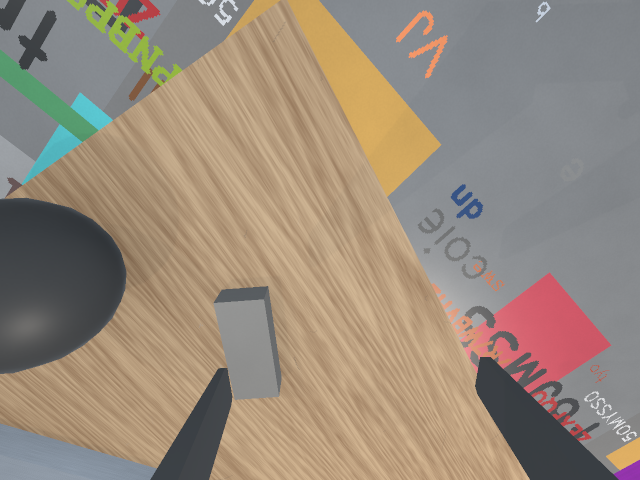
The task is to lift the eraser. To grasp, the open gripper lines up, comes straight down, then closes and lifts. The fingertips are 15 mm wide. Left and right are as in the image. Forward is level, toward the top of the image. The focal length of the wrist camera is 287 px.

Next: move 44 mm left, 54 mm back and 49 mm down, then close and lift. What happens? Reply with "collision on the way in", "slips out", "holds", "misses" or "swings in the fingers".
holds

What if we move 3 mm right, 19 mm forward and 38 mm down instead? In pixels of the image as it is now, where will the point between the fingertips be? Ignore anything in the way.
(351, 276)
